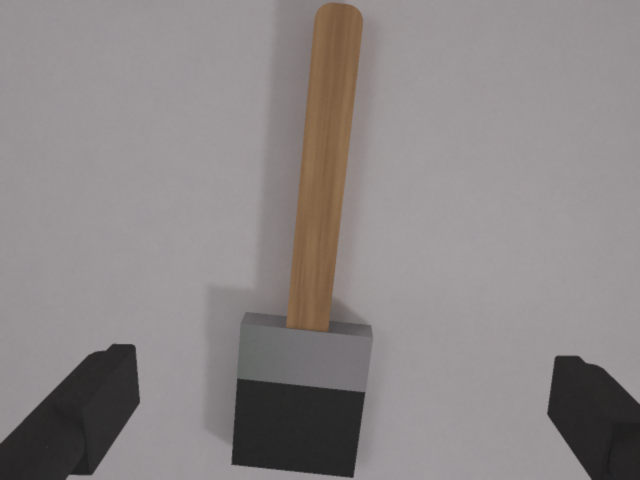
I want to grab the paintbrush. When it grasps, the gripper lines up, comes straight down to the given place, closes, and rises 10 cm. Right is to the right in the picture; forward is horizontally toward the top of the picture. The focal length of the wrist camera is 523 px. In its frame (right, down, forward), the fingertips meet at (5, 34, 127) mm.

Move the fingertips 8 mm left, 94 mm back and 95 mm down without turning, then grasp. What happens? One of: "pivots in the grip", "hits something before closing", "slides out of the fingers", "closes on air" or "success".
success

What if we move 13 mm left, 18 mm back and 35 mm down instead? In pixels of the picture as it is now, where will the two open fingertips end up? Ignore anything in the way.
(143, 369) and (457, 378)

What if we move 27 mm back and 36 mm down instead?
(186, 395) and (496, 404)

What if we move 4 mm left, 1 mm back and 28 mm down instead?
(161, 329) and (499, 338)

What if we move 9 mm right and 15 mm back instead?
(180, 428) and (581, 440)
